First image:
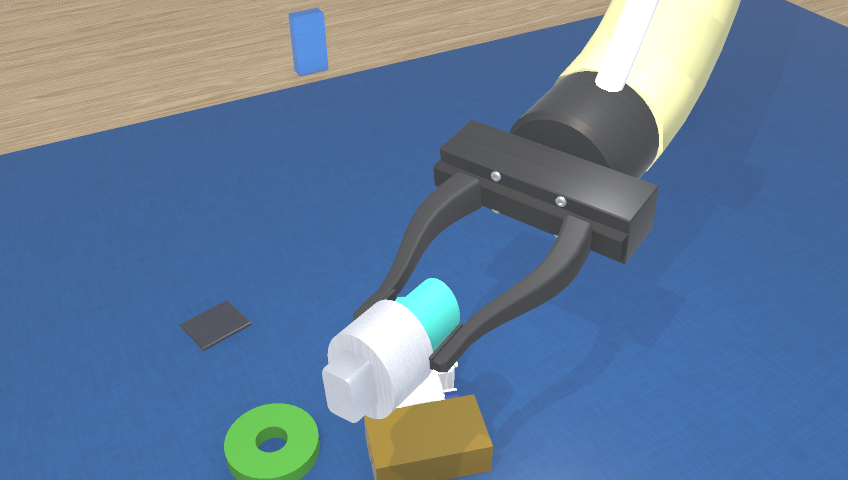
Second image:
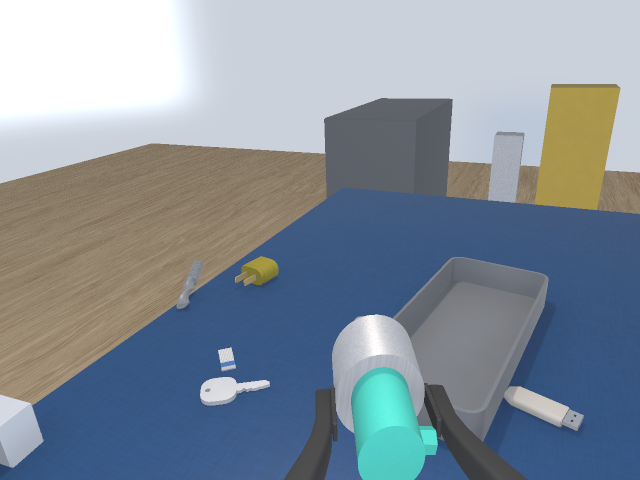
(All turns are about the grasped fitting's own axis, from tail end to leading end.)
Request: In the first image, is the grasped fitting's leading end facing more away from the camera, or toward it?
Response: toward
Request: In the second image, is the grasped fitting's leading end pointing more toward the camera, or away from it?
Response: away
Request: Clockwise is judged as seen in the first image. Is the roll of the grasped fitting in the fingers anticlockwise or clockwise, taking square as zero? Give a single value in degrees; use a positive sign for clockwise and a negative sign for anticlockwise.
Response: -6
